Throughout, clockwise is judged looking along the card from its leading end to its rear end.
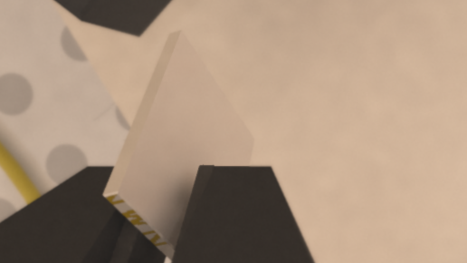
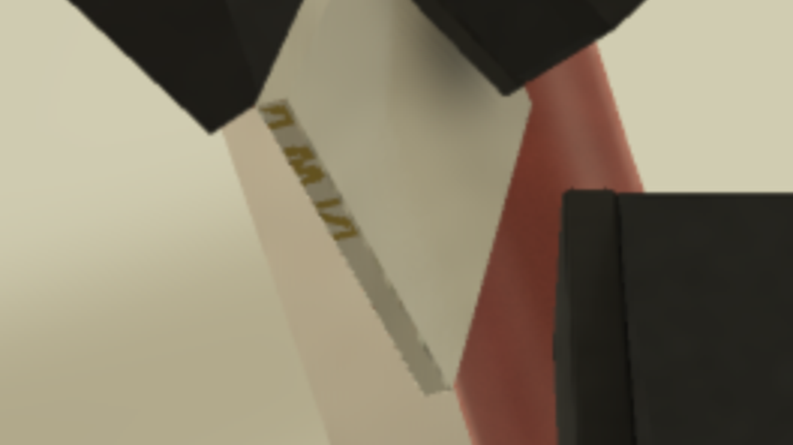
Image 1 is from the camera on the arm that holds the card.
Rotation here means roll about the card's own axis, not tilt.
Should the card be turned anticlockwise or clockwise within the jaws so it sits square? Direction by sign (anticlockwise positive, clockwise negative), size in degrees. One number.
17.7
